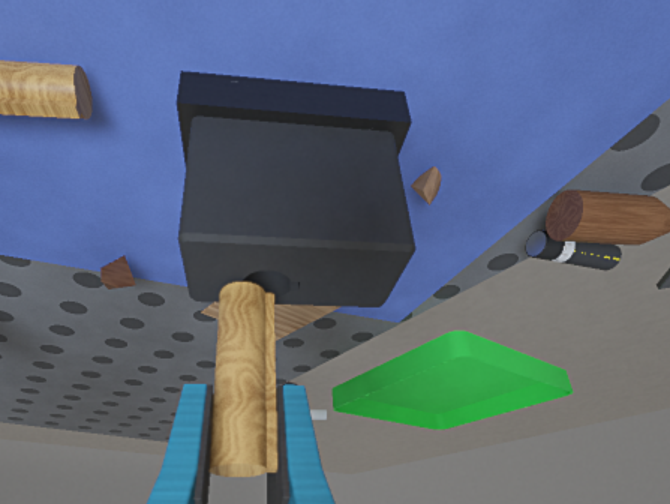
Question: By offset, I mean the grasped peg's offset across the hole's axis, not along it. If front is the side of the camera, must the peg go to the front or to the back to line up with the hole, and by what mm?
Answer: To the front, 3.4 mm.

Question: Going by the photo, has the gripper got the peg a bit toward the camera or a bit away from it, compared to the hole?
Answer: A bit away from the camera, 3.4 mm.

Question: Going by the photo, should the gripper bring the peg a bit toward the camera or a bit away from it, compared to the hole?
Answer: A bit toward the camera, 3.4 mm.

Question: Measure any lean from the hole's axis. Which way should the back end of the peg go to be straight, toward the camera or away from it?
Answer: Away from the camera, by 4°.

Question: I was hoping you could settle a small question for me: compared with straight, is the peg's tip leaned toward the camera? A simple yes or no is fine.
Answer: No

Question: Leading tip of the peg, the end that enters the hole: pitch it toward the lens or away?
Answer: Toward the lens

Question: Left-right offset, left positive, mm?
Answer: 7.9 mm

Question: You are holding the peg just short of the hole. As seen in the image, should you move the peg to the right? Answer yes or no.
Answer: Yes
